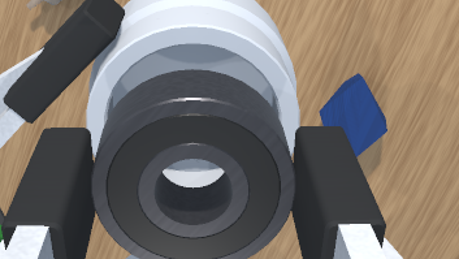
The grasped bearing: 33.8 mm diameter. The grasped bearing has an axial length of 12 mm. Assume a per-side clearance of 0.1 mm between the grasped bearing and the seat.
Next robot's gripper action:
It's lined up and straight, so guide it straight in.
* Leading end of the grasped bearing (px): (193, 157)
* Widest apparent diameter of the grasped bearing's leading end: 187 px
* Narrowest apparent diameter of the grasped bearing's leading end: 163 px
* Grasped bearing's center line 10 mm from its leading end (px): (193, 187)
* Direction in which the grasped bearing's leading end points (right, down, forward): [0.01, -0.46, 0.89]
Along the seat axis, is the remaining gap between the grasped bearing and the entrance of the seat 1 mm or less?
No
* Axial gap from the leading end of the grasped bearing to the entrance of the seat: 12 mm
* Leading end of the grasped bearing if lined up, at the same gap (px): (193, 157)
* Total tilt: 0.0 degrees
